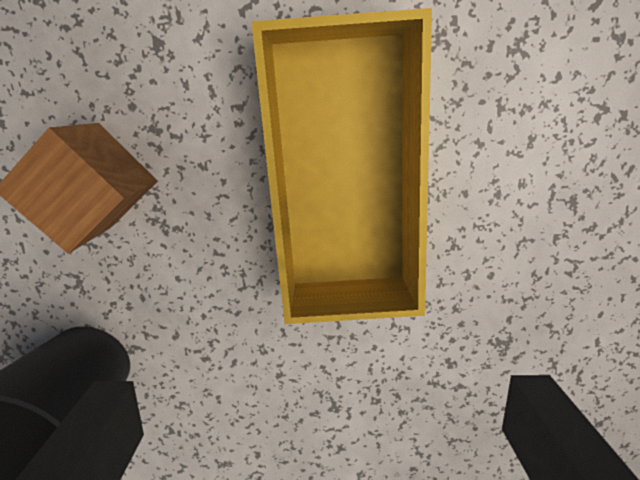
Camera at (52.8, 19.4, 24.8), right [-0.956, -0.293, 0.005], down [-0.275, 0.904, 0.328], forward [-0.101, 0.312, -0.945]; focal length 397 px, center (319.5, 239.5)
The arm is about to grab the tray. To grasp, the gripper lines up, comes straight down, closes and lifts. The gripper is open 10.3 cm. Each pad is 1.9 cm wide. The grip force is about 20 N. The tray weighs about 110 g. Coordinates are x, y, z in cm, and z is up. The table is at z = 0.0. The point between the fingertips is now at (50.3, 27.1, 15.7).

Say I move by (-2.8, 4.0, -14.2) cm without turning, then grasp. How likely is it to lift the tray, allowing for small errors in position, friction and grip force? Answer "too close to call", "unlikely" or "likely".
too close to call

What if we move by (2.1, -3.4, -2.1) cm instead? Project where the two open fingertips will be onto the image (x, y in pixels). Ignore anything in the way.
(116, 250) and (458, 245)

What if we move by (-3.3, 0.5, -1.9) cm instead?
(257, 398) and (560, 394)

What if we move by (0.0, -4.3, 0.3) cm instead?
(161, 278) and (587, 271)

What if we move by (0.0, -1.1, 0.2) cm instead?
(144, 377) and (525, 371)
